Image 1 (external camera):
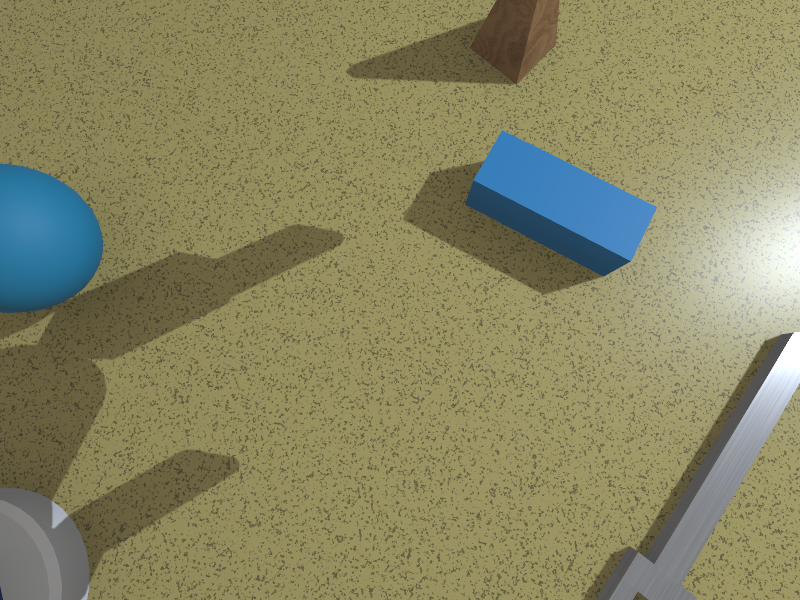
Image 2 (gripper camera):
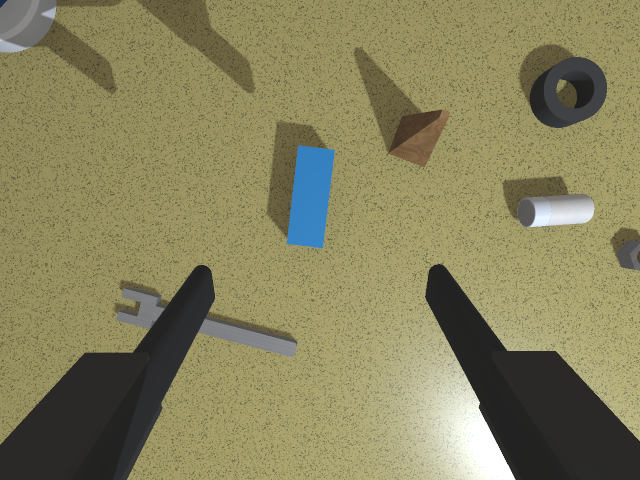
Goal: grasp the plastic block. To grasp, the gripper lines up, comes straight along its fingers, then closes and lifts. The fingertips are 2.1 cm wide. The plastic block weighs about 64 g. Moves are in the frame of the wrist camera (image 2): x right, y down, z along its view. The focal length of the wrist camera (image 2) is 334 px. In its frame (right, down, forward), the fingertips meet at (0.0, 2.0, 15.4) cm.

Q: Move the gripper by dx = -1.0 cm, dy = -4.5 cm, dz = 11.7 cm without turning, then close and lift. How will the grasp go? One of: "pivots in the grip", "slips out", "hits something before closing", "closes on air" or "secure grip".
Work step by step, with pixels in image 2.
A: Open fingertips: (247, 209) and (367, 209)
Their height above the table: 3.6 cm
Way in: clear.
Between the pads: nothing. They close 0.4 cm short of it.
Answer: closes on air

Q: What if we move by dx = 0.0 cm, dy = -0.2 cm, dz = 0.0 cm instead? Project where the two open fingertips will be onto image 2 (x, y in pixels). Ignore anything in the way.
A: (214, 279) and (426, 278)

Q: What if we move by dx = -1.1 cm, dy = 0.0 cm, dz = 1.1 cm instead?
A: (199, 281) and (396, 280)

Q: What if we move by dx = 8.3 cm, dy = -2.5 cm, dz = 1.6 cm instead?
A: (386, 230) and (578, 229)

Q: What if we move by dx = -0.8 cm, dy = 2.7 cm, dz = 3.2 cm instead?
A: (217, 324) and (392, 324)
